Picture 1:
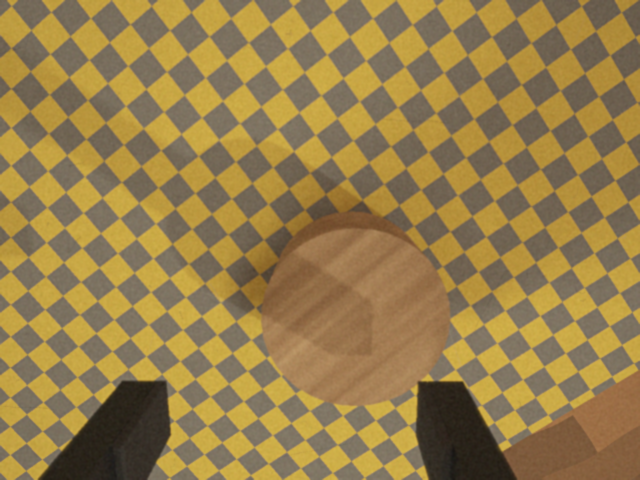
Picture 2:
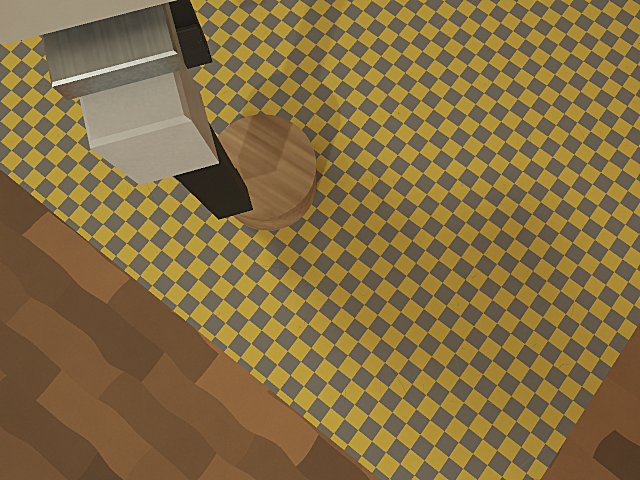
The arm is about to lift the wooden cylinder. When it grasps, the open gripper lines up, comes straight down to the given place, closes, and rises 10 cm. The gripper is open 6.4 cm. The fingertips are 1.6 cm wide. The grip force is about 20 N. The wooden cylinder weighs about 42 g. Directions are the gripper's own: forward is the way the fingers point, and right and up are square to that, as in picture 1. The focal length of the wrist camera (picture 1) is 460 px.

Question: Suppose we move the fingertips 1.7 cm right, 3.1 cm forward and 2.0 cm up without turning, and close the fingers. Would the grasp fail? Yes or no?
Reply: No
